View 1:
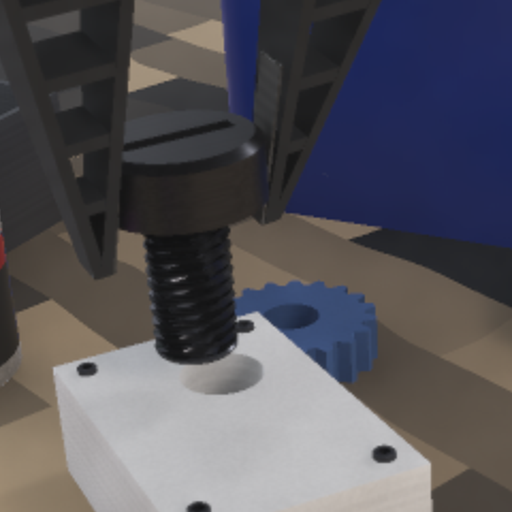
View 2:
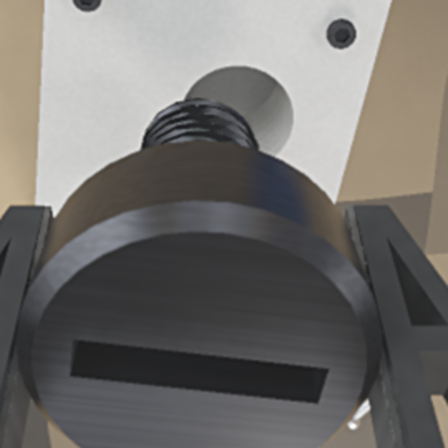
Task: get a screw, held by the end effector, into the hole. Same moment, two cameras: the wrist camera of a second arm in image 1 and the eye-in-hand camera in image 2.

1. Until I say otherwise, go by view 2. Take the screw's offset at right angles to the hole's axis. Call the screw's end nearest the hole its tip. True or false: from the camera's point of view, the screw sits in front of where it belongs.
False
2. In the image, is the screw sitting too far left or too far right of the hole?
Left
